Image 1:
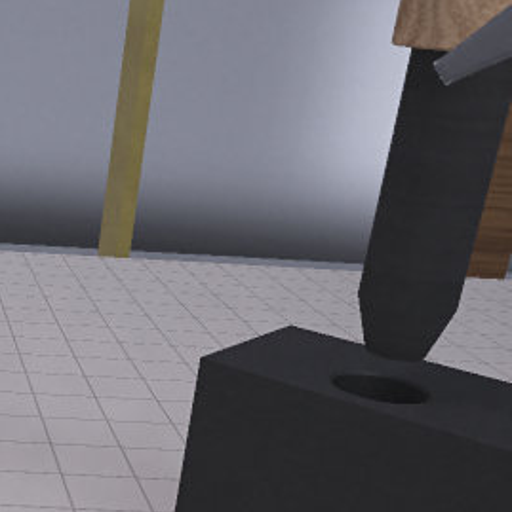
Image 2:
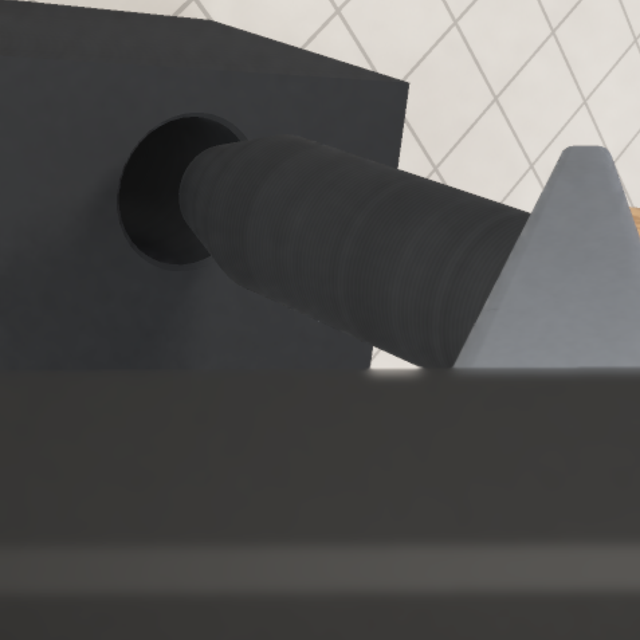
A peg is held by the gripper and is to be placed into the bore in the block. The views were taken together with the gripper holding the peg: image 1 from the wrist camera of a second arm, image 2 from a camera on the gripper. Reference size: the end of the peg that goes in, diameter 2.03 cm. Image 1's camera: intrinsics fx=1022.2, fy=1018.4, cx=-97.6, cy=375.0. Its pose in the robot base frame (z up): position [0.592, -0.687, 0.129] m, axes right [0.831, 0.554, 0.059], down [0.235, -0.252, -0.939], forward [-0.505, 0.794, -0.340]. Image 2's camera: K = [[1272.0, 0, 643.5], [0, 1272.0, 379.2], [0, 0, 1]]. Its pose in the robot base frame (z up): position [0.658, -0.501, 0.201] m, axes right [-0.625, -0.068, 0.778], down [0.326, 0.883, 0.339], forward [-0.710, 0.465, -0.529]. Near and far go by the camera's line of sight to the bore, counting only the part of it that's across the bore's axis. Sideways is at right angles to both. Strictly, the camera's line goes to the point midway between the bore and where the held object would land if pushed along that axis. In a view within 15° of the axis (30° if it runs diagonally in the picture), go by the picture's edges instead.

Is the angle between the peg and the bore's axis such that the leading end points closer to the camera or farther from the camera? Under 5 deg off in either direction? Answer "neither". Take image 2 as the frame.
neither

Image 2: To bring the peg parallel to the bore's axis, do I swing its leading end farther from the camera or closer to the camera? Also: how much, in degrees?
Closer, 1 deg

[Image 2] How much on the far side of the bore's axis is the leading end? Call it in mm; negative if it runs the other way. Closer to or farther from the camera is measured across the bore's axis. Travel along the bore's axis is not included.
-3.3

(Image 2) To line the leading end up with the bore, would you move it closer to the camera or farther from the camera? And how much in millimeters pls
Farther, 3.3 mm

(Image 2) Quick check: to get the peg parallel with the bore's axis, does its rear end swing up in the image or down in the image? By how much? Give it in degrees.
Down, 1 deg

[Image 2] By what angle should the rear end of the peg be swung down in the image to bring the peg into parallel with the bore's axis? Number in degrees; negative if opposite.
1

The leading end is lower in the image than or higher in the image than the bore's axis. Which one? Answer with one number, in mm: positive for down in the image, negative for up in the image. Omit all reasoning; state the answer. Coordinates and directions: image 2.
-1.7

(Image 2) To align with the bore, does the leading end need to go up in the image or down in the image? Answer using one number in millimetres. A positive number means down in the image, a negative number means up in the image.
1.7
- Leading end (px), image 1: (394, 352)
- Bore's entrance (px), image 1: (379, 386)
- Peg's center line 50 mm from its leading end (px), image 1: (448, 127)
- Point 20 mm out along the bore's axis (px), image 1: (398, 304)
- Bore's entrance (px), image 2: (192, 193)
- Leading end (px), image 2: (221, 192)
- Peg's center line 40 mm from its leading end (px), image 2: (431, 274)
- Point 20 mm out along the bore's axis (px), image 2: (283, 234)
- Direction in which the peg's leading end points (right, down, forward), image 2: [-0.78, -0.31, 0.55]
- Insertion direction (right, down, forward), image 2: [-0.78, -0.34, 0.53]
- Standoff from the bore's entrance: 9.7 mm
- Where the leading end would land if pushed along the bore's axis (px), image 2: (178, 173)
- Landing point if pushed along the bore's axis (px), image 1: (385, 392)

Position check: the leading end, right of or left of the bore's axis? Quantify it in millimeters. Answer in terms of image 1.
Right, 1.4 mm

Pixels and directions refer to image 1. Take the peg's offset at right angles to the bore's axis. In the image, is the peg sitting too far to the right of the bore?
Yes
